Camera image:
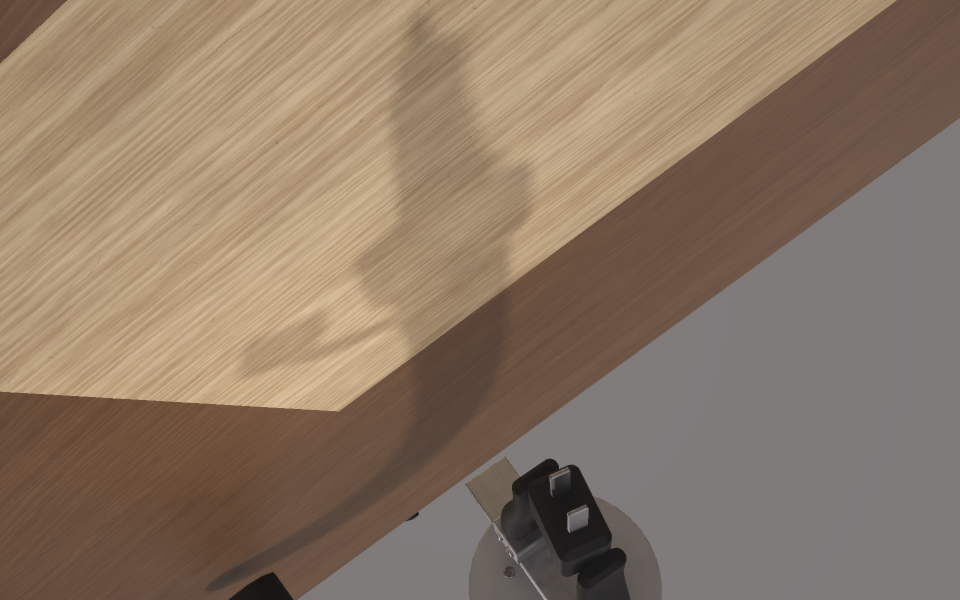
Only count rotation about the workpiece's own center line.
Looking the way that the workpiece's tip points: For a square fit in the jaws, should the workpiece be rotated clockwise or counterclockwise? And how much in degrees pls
Clockwise, 11 degrees
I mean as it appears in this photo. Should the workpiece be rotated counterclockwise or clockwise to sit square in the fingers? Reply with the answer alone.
Counterclockwise
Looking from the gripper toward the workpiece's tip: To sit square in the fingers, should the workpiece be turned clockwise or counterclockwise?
Clockwise
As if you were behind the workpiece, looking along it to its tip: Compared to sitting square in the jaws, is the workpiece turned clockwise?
No
